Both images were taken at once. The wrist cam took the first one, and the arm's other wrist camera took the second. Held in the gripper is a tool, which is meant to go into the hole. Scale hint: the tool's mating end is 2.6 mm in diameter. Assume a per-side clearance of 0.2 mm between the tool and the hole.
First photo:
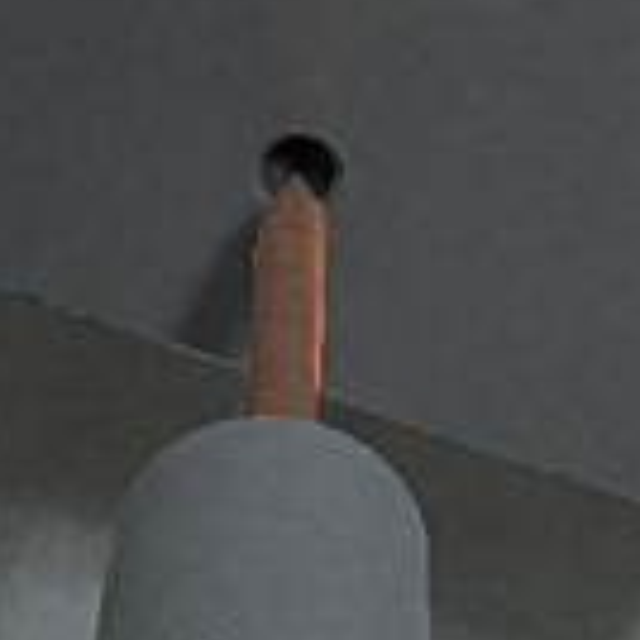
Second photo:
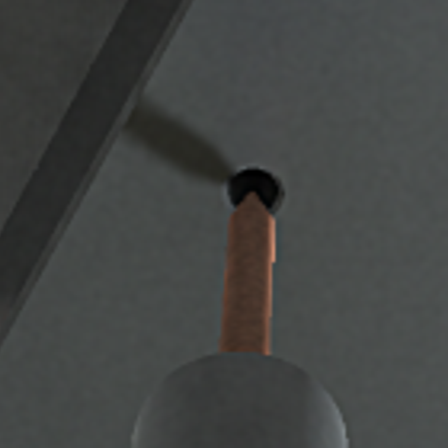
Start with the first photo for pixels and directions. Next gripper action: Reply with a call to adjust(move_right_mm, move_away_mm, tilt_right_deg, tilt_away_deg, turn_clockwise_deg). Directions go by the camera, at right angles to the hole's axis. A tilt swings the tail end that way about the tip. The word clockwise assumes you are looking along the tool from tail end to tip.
adjust(0.0, 0.0, 0, 0, 0)
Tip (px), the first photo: x=296, y=178
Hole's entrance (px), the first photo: x=297, y=175
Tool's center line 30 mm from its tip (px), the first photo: x=263, y=628
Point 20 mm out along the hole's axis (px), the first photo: x=277, y=450
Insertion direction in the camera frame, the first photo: [0.01, -0.28, 0.96]
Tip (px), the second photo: x=252, y=194
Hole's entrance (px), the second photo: x=252, y=193
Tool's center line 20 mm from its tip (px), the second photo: x=243, y=377
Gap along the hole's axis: 0.000 m
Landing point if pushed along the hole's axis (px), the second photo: x=252, y=193
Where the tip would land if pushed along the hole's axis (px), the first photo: x=296, y=176
